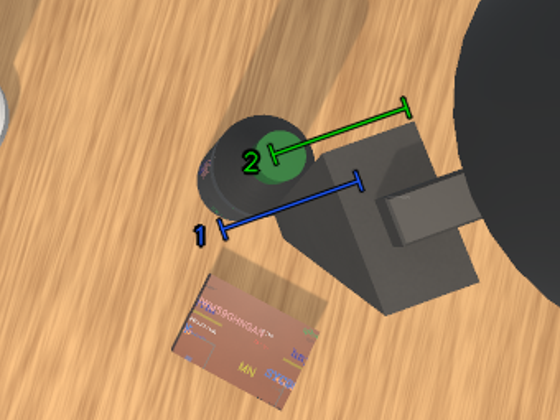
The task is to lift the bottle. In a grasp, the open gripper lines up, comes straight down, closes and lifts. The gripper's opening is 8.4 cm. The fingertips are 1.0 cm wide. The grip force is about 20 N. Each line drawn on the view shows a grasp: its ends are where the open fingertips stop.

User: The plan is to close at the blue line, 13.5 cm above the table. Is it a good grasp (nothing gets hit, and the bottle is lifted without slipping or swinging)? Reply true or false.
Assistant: false
